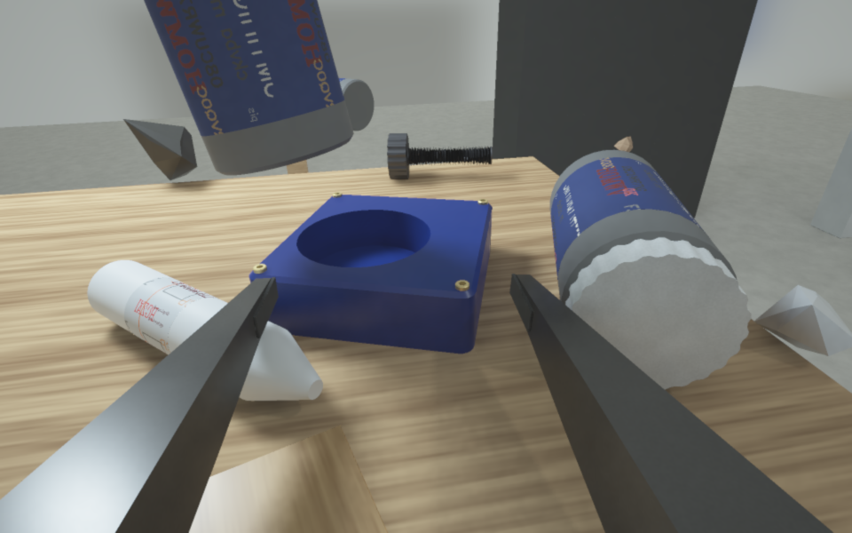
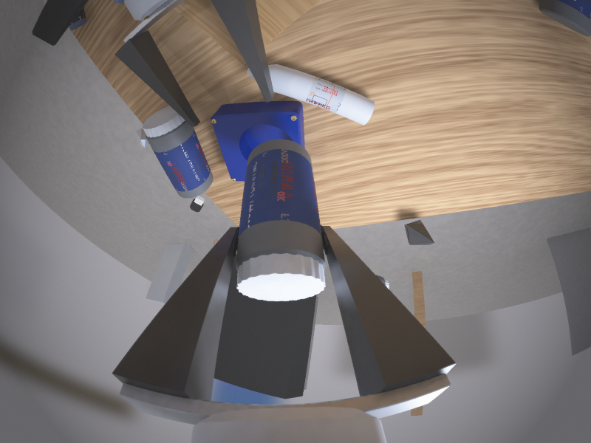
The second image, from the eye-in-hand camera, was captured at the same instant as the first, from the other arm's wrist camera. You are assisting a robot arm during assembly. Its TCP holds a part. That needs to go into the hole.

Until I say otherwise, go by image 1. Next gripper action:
Tilt the part's rear end 9° right and 6° closer to the camera, pivoting on its leading end. Shift the part 0.0293 m right and 0.0037 m farther from the camera. Then slide it straight in.
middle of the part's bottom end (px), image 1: [288, 154]
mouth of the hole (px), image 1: [364, 234]
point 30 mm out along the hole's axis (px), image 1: [358, 176]
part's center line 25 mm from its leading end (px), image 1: [267, 93]
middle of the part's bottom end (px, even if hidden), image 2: [279, 163]
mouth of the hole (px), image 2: [266, 149]
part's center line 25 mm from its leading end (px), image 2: [279, 182]
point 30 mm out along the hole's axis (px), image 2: [260, 166]
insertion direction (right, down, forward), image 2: [0.14, -0.81, 0.57]
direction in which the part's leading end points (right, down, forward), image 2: [-0.05, -0.82, 0.57]
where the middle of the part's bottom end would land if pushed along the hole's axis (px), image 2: [287, 138]
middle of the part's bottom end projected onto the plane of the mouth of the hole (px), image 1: [304, 245]

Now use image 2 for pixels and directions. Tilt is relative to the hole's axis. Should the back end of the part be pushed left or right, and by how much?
Left, 11°
